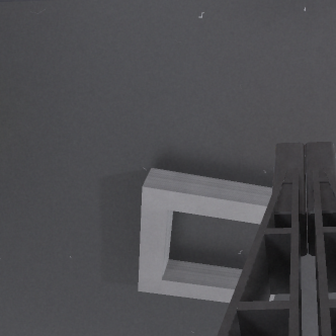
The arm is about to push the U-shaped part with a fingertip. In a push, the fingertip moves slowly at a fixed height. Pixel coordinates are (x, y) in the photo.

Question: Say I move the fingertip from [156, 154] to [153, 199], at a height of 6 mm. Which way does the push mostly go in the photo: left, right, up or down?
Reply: down

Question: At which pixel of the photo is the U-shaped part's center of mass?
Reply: [200, 241]

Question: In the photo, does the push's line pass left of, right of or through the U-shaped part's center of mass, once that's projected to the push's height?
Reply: Left of it

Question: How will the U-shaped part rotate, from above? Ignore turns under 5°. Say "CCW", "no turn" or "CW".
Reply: CCW
